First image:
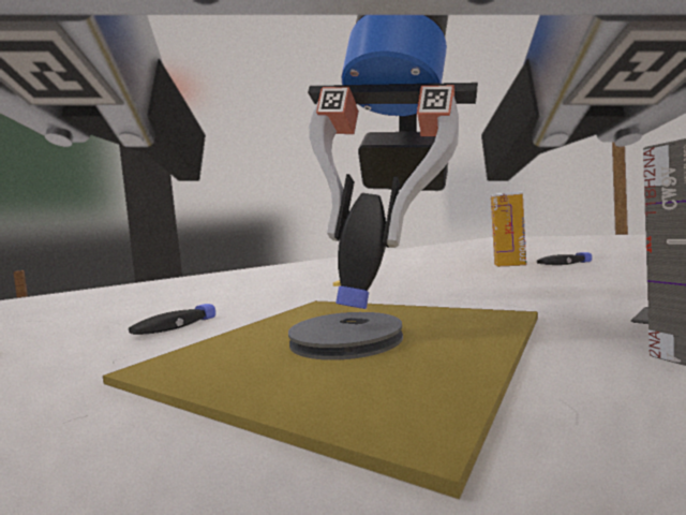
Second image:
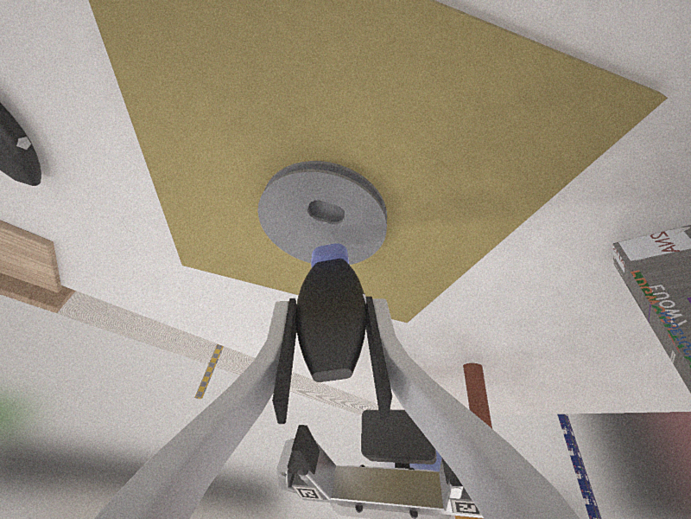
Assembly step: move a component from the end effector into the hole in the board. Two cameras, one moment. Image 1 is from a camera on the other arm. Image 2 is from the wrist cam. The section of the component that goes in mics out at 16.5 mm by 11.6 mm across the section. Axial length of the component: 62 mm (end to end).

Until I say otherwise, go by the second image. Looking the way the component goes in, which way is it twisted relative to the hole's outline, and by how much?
Counterclockwise, 26°

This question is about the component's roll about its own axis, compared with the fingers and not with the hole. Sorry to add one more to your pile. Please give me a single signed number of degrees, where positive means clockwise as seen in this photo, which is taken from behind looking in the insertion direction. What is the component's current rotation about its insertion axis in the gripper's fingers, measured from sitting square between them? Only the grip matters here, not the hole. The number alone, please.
-10

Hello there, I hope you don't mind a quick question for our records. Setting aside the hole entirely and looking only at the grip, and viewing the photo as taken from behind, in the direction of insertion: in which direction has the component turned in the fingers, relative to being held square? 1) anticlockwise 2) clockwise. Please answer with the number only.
1

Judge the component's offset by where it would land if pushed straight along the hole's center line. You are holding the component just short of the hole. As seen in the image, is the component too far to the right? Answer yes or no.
Yes

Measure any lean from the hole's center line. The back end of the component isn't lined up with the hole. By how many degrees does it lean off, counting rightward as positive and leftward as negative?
+6°

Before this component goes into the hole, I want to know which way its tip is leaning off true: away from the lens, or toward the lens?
Away from the lens

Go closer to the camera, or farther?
Closer.
